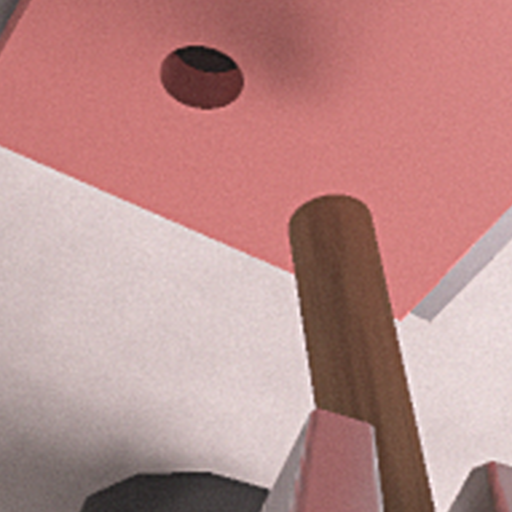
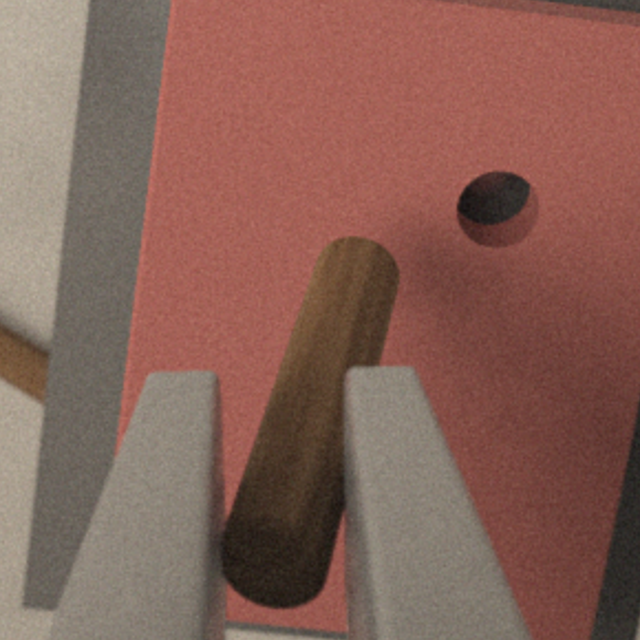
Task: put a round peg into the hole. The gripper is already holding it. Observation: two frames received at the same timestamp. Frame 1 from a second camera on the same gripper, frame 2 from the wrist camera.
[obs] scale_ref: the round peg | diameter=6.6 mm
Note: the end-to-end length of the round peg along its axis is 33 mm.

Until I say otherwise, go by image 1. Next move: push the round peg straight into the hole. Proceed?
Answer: Not yet. Swing the round peg's rear end 13° to the left and 3° further from the camera, pivoting on its tip. Shift the round peg 12.1 mm to the left and 2.3 mm nearer to the camera. Then push it straight in.
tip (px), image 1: [329, 220]
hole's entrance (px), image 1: [201, 78]
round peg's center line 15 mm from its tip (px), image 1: [357, 373]
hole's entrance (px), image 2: [497, 209]
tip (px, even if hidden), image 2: [358, 270]
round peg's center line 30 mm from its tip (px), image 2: [280, 537]
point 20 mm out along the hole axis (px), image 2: [537, 323]
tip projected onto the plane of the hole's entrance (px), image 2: [351, 213]
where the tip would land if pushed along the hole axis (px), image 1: [342, 125]
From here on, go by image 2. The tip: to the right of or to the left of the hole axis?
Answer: left
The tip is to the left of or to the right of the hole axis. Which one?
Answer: left
